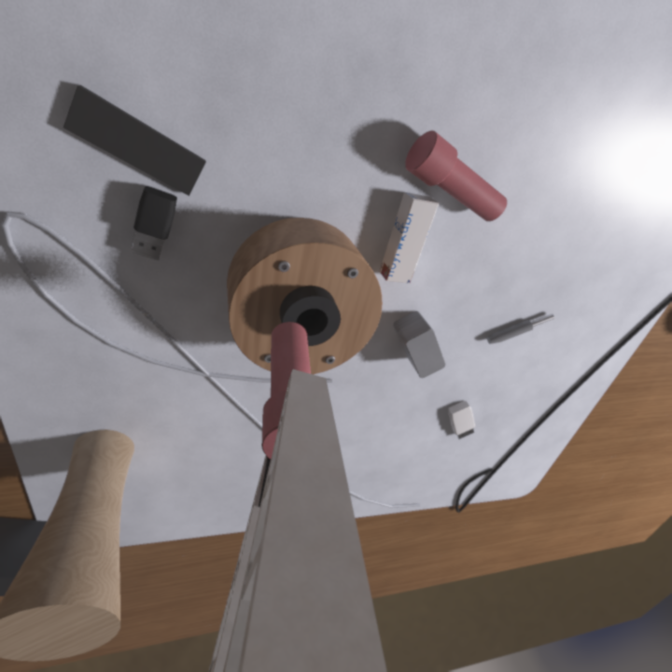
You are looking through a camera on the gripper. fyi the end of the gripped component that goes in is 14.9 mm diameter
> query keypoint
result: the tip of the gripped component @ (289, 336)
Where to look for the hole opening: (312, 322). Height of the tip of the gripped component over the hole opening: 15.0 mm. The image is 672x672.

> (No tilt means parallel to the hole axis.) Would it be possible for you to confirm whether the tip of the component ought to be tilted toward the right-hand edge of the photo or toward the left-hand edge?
It ought to be tilted toward the left-hand edge.
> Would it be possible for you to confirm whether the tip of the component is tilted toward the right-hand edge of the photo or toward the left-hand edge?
It is tilted toward the right-hand edge.
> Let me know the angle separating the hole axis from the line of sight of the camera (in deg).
35
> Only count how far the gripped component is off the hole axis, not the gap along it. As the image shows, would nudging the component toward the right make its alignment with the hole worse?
No
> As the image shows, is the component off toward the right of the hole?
No
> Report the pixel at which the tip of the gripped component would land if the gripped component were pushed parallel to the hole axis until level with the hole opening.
(284, 317)
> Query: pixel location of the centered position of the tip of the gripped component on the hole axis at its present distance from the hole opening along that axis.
(318, 341)
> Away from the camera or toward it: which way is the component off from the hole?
toward
